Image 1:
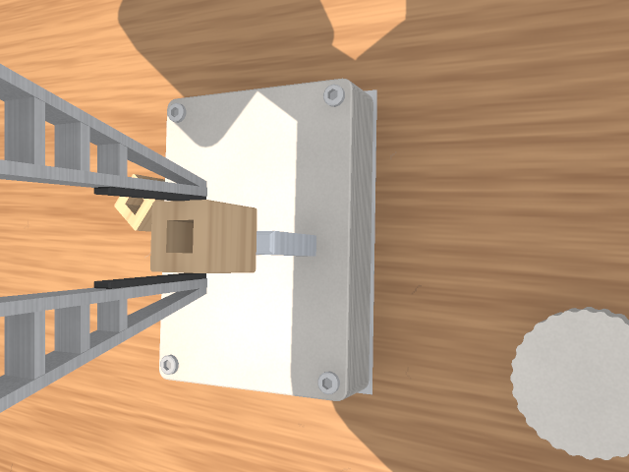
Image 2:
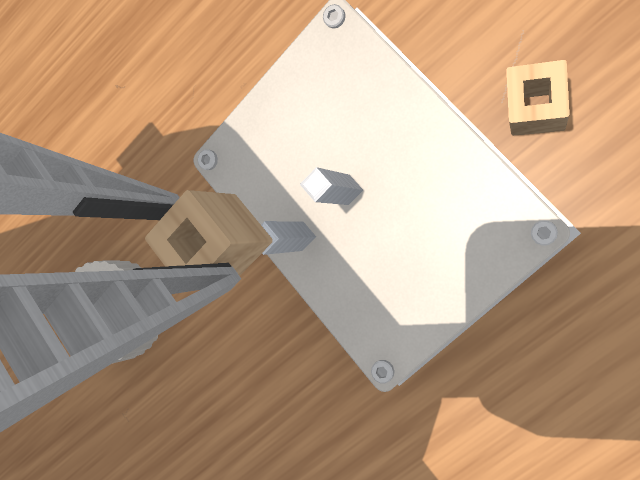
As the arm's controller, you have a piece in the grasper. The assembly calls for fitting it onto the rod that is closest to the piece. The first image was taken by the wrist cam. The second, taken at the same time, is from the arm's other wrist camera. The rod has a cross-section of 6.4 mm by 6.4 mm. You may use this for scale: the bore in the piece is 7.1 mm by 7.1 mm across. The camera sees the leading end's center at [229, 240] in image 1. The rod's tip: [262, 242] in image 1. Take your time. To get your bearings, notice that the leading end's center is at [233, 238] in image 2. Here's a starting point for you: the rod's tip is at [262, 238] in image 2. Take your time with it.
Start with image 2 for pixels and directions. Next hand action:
It's lined up and straight, so guide it straight on.
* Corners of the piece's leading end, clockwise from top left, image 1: [204, 209], [257, 207], [256, 272], [202, 271]
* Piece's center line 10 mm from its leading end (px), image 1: [205, 238]
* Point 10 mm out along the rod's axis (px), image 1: [242, 241]
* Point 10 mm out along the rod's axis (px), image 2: [243, 238]
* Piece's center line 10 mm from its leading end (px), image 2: [211, 239]
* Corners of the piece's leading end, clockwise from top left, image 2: [234, 192], [274, 240], [232, 284], [194, 236]
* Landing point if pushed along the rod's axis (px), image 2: [262, 237]
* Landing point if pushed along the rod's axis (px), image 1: [261, 242]
